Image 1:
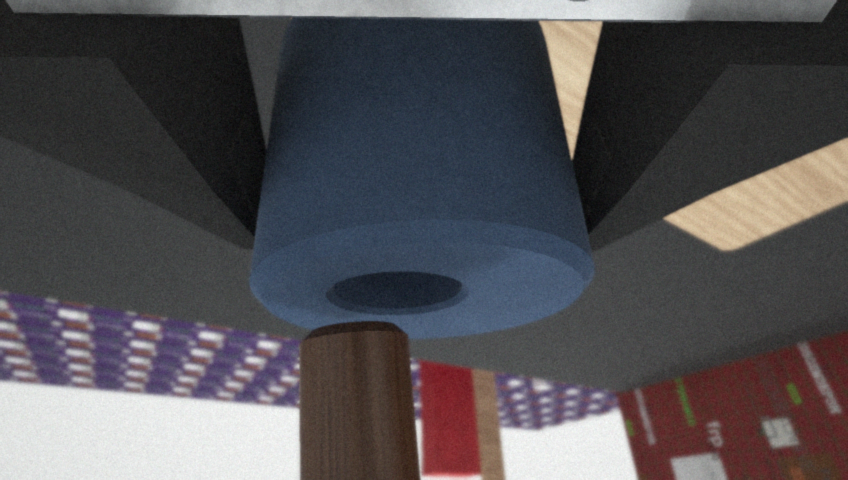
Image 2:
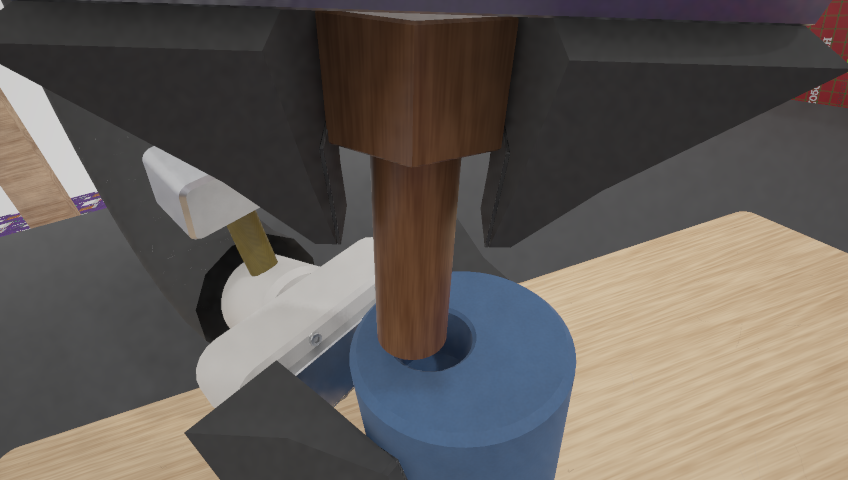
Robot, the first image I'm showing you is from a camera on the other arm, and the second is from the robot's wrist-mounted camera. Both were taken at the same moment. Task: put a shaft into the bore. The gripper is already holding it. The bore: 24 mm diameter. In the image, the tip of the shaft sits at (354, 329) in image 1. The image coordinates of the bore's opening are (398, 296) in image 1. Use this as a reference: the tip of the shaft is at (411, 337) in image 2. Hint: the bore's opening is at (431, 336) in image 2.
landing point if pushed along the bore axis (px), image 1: (355, 297)
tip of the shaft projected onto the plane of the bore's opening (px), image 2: (413, 352)
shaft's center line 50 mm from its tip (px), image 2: (415, 175)
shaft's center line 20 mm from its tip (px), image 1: (359, 452)
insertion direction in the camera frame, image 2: [0.07, 0.82, 0.57]
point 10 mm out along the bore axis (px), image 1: (398, 350)
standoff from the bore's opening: 6.0 mm
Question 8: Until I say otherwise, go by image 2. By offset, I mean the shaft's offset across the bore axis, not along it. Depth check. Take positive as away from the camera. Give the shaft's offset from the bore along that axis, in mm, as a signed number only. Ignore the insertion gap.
-5.4
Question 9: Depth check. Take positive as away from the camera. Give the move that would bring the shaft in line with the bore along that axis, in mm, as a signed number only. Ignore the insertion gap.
+5.4
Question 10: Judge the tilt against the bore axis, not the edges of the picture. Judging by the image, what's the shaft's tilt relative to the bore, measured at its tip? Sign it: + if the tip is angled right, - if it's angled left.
-5°
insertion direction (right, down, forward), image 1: [-0.04, -0.91, 0.42]
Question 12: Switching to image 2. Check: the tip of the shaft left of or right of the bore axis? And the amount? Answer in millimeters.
left, 5.8 mm
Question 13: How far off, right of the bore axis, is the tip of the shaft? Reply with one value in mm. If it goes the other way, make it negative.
-5.8
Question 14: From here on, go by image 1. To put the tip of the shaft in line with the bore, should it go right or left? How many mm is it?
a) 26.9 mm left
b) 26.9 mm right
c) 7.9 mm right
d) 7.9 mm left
c
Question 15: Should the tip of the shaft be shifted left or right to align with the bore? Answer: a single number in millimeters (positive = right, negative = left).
+7.9
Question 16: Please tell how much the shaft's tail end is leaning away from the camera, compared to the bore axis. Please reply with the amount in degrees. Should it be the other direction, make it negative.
+4
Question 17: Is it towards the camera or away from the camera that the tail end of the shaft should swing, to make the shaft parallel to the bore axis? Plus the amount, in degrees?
towards, 4 deg
